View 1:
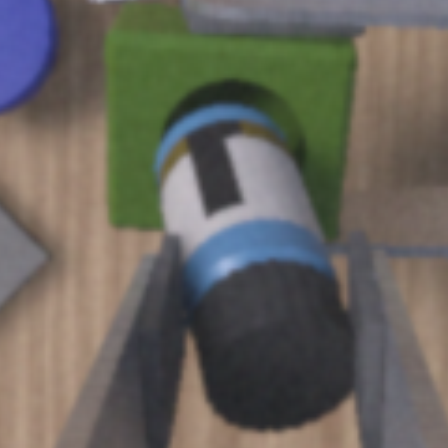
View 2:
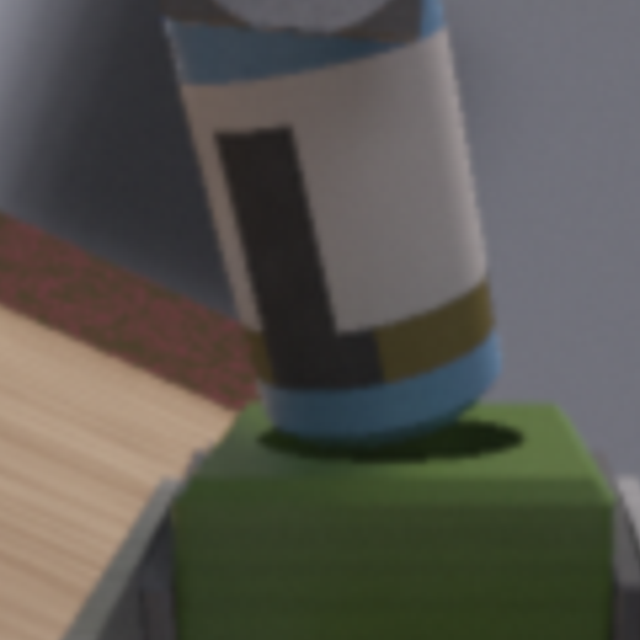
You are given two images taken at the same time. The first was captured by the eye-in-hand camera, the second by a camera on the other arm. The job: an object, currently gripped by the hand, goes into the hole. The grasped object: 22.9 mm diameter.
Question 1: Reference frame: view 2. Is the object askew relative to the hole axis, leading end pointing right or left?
right
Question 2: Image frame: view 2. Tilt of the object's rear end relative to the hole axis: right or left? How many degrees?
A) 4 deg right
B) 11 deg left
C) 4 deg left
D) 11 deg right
B
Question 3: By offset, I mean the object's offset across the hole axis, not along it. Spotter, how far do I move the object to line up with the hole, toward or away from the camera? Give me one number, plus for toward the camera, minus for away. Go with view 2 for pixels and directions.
+2.0 mm
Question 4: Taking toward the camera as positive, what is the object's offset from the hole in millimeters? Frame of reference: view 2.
-2.0 mm
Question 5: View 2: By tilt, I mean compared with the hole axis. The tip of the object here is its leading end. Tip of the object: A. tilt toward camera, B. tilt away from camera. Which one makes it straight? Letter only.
A
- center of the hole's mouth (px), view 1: (233, 150)
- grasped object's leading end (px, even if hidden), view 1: (220, 158)
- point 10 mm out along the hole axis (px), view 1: (231, 172)
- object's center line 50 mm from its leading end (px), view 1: (280, 363)
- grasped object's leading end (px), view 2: (386, 403)
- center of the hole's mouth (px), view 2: (392, 436)
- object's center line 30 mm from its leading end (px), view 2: (319, 84)
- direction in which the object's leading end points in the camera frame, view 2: [0.18, 0.88, 0.45]
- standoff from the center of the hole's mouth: 2.8 mm
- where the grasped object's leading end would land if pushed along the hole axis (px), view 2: (387, 432)
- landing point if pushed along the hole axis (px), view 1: (221, 152)
